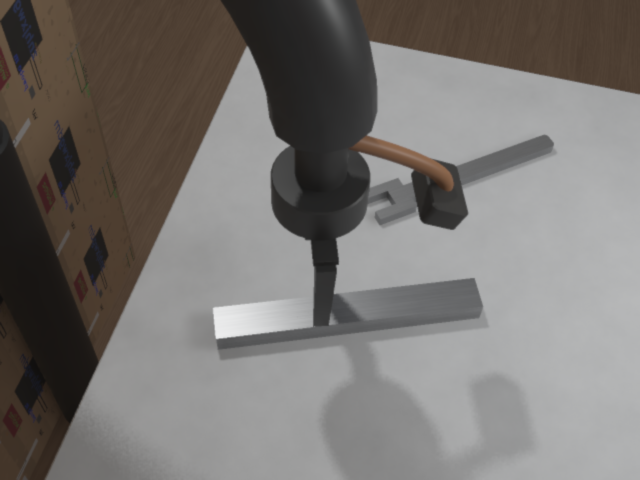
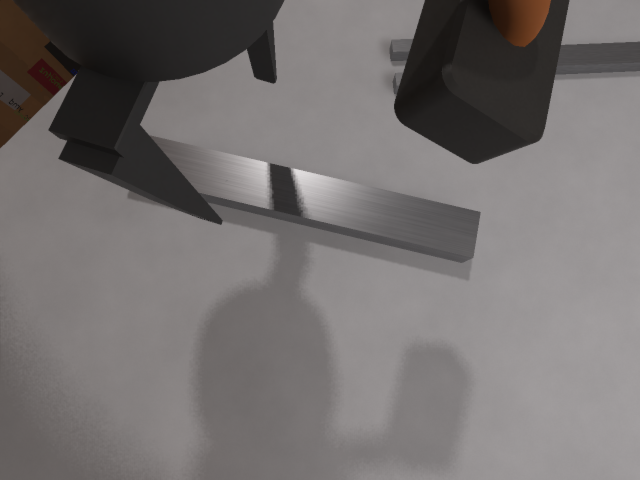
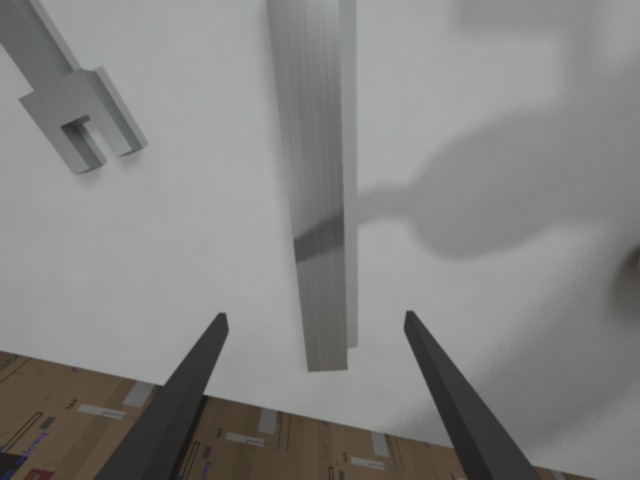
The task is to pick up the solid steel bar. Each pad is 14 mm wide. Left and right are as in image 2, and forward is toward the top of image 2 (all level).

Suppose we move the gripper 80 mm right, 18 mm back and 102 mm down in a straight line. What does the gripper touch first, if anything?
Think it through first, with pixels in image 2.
Path of the gripper's tip: [239, 146] to [354, 219]
Height above the table: 73 mm to -29 mm
After 94 mm, a finger hits the table at [318, 265].
Answer: The table
